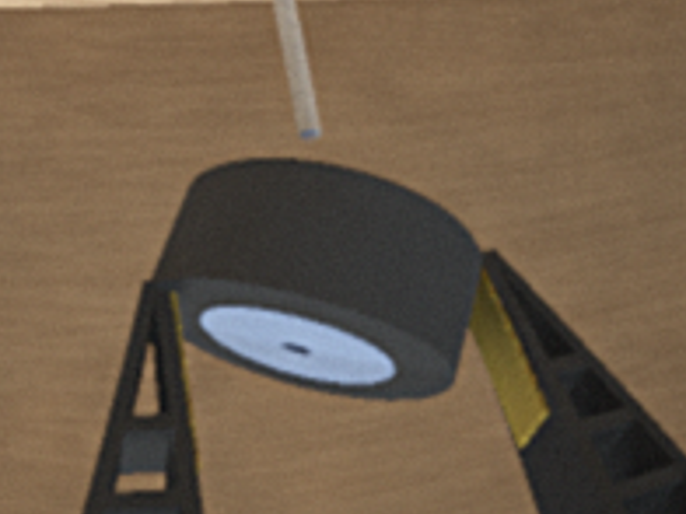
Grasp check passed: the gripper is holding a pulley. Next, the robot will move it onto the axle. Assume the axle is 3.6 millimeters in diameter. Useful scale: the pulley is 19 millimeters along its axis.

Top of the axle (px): (310, 138)
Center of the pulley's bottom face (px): (332, 235)
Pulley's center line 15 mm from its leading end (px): (303, 325)
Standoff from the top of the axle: 16.6 mm
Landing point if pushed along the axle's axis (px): (315, 139)
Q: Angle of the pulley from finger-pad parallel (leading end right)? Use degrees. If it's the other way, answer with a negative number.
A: 24.9
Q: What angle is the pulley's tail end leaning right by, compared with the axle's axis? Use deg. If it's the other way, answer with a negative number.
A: -23.7
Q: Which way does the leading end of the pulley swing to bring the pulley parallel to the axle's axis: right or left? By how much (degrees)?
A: Left, 23.7 degrees
